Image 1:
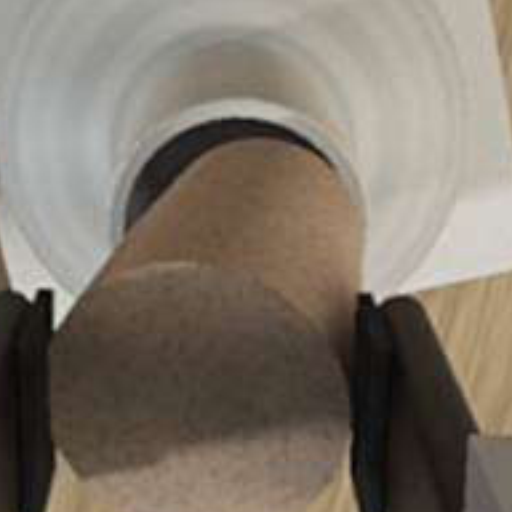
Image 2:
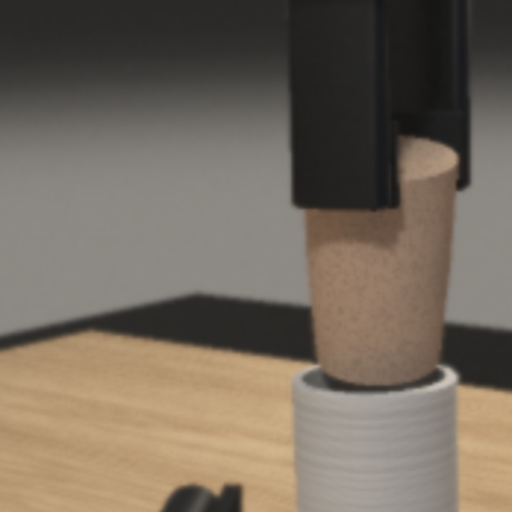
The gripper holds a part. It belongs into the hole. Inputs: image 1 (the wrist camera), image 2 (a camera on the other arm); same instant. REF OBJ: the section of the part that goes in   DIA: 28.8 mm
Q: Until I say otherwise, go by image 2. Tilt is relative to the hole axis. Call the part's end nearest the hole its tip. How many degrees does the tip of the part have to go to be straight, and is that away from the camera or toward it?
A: 12.9°, toward the camera
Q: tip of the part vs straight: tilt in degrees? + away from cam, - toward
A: +12.9°
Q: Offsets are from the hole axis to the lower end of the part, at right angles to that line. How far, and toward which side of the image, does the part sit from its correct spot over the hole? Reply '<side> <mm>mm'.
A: right 0.9mm
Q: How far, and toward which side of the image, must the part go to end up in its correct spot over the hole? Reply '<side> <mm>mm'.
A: left 0.9mm
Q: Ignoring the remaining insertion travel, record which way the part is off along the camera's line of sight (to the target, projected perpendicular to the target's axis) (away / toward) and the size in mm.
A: Away, 3.0 mm
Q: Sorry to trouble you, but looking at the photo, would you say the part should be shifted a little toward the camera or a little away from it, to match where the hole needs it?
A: toward
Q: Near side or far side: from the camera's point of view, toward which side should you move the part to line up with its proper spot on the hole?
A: Near side
